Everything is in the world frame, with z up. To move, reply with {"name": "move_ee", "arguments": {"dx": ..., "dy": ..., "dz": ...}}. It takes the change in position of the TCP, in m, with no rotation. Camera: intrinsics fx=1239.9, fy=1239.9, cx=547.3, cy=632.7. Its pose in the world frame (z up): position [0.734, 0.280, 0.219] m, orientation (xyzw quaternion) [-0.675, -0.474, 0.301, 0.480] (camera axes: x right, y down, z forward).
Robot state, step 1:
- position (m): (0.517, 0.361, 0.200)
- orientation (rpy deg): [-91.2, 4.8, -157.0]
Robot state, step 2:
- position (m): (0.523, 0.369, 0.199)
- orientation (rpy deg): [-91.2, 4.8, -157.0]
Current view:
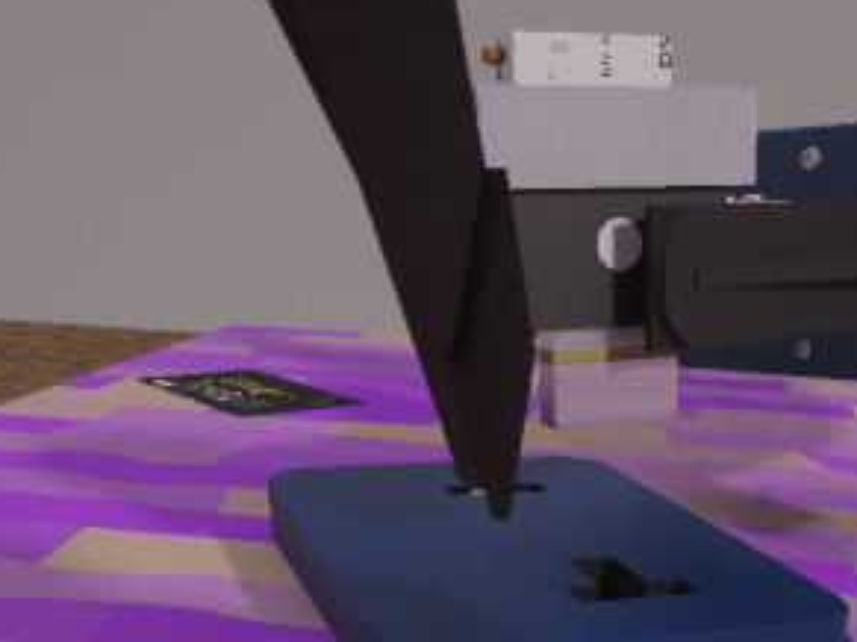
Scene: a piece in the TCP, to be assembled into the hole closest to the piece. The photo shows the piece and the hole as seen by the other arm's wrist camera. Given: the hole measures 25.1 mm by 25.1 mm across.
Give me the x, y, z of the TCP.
(0.523, 0.369, 0.199)

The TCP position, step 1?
(0.517, 0.361, 0.200)

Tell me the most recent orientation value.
[-91.2, 4.8, -157.0]
